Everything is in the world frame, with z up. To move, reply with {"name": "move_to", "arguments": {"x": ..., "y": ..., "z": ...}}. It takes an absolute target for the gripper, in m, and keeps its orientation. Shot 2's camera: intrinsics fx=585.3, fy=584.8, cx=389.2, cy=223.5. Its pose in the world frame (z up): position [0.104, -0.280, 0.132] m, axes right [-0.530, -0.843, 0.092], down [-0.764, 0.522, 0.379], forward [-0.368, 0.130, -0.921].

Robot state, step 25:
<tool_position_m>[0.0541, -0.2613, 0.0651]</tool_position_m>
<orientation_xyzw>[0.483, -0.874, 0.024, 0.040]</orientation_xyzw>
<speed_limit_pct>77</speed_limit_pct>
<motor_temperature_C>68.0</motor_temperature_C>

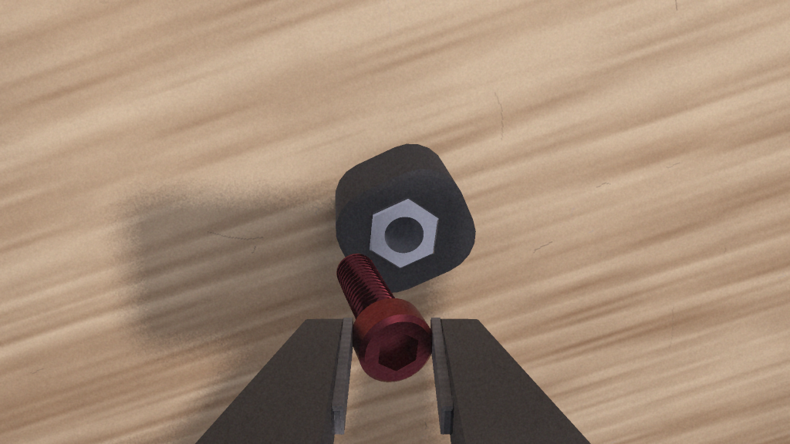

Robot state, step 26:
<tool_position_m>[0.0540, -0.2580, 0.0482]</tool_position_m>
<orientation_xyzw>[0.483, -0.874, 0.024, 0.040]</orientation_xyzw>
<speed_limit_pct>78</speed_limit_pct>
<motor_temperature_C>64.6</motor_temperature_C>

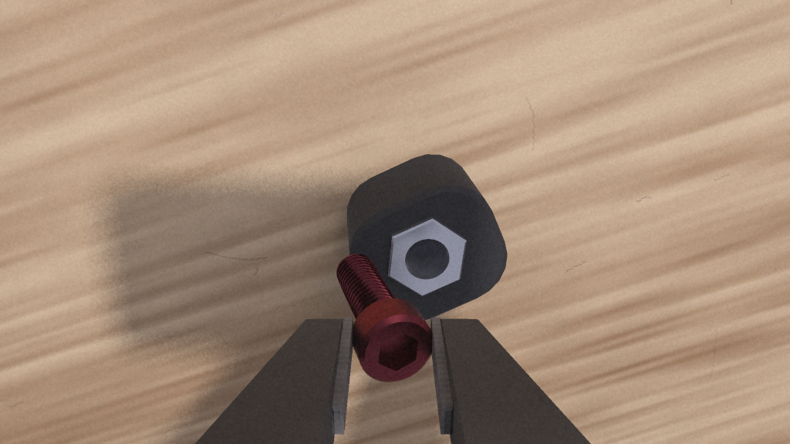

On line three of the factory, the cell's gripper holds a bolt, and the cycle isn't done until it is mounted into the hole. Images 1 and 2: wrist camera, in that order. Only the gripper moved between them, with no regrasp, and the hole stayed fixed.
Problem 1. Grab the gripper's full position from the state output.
[0.0540, -0.2580, 0.0482]

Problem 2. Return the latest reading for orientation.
[0.483, -0.874, 0.024, 0.040]
